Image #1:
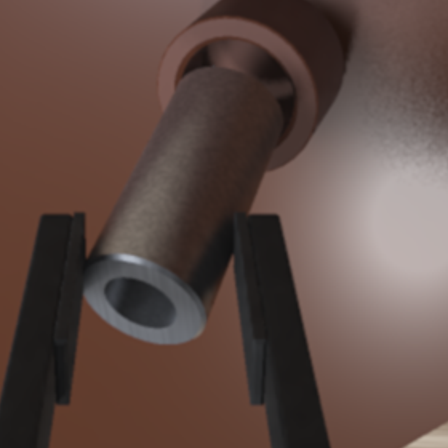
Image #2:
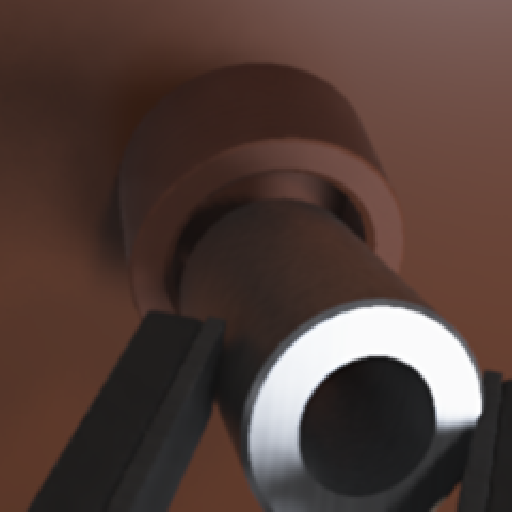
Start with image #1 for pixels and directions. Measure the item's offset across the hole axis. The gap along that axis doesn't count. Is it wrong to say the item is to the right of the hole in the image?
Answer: No
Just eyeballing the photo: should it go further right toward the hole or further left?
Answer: It should go further left.
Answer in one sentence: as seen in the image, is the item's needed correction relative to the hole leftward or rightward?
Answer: Its needed correction is leftward.
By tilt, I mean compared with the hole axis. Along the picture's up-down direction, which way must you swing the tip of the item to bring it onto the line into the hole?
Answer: Downward
